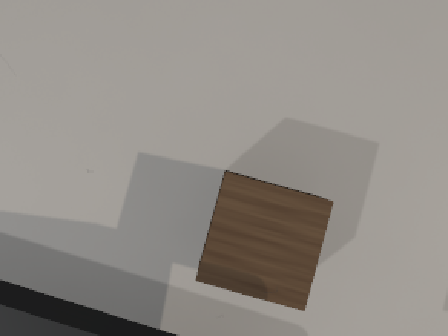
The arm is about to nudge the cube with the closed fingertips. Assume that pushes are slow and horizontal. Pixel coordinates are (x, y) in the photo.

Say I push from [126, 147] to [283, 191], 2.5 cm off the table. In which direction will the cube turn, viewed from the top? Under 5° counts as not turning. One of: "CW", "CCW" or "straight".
CW
